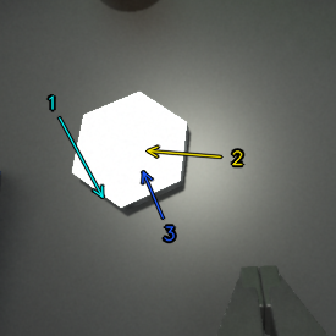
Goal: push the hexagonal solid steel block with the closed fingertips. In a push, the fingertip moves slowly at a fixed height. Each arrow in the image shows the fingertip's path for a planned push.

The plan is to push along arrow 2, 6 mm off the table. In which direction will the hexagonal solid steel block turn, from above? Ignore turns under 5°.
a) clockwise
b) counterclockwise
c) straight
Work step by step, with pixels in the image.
The push goes from (220, 156) to (147, 150).
In the image, it goes mostly left.
The center of mass is at (132, 149).
The push's line passes through the center of mass.
Pushing left, through the center of mass, slides it with almost no turn.
Answer: c
